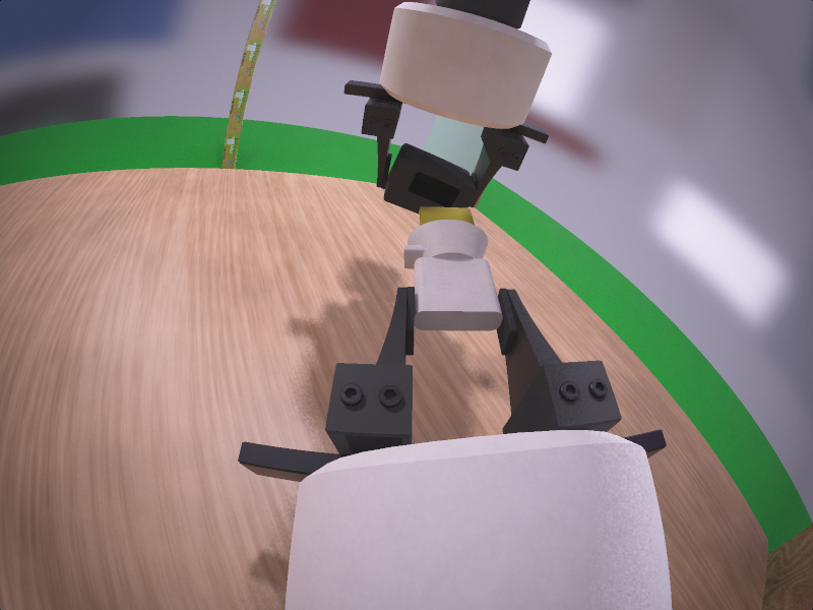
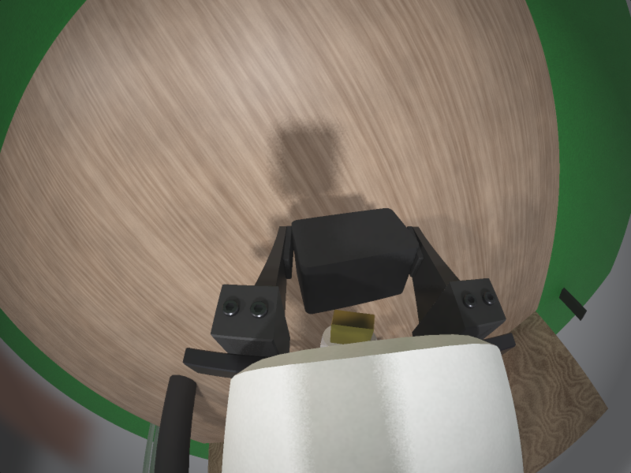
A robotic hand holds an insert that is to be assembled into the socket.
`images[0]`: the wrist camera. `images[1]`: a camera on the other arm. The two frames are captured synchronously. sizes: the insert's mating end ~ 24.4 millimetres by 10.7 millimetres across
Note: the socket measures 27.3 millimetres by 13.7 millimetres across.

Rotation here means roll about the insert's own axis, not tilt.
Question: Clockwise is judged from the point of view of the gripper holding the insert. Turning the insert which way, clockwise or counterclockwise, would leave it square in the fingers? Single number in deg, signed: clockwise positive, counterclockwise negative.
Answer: 0
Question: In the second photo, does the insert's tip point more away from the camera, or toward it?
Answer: Toward
